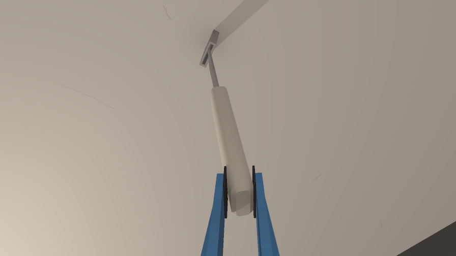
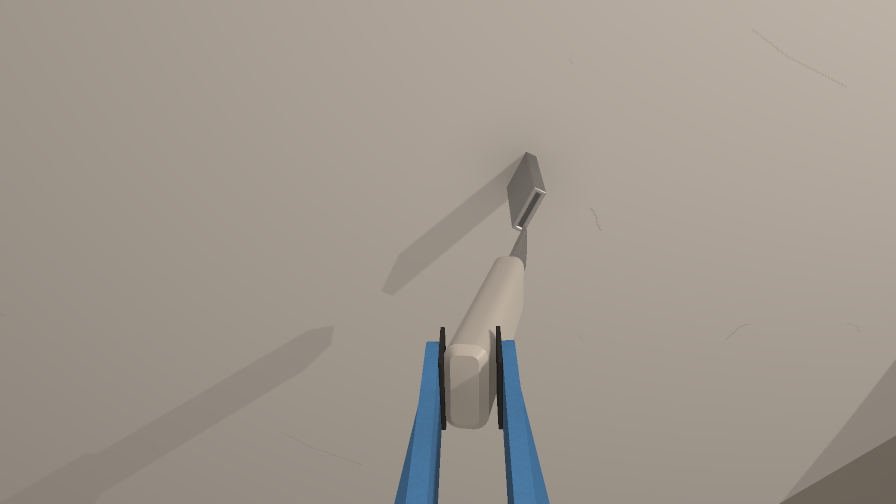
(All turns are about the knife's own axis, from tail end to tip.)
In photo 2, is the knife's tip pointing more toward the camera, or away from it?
Away
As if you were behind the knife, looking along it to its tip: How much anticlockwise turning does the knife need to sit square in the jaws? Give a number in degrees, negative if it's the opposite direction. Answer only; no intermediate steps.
1
